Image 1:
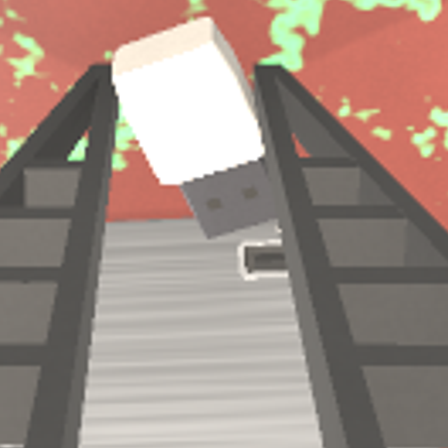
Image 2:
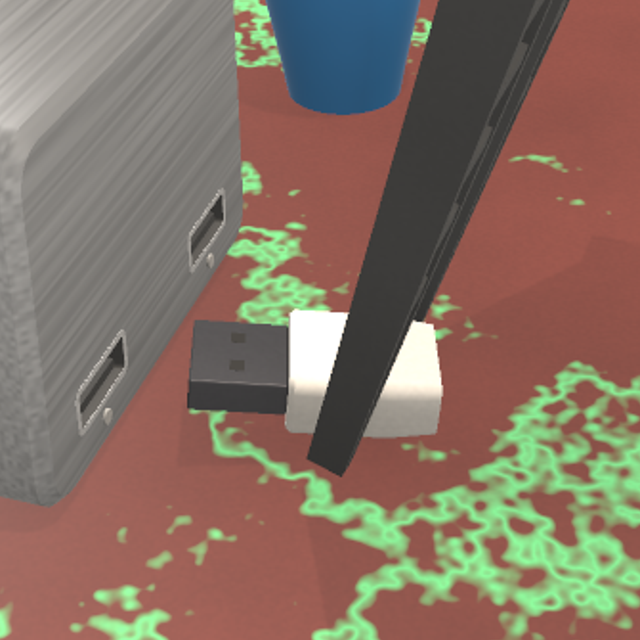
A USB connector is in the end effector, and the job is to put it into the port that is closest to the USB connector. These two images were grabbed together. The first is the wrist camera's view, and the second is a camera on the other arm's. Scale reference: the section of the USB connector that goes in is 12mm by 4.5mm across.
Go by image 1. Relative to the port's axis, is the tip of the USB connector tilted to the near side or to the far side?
near side
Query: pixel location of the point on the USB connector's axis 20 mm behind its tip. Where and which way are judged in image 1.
(192, 107)
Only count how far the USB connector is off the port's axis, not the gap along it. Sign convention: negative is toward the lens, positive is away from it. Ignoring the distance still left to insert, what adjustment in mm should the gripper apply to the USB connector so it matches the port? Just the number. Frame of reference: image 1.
0.9
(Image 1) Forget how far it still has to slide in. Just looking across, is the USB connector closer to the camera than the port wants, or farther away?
closer
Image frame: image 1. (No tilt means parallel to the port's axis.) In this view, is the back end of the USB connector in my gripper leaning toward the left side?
Yes
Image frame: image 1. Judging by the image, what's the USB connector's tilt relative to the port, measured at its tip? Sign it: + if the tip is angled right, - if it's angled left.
19°
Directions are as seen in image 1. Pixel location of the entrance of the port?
(287, 257)
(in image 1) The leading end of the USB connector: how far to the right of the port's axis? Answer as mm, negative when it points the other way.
-5.6
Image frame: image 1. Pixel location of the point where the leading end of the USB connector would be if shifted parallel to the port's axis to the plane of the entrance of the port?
(248, 262)
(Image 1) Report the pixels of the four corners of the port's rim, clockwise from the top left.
(243, 246), (327, 242), (332, 269), (245, 273)
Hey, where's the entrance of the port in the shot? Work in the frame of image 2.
(102, 381)
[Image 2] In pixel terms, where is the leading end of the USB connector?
(190, 363)
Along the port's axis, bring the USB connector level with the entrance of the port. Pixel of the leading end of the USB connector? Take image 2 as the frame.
(121, 350)
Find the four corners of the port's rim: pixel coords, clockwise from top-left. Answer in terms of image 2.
(122, 335), (124, 367), (82, 430), (78, 397)
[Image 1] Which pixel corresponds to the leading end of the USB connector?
(246, 217)
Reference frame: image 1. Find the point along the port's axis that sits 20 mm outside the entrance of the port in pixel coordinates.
(285, 156)
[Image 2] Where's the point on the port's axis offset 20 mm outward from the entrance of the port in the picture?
(257, 412)
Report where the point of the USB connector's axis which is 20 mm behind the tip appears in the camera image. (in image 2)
(352, 373)
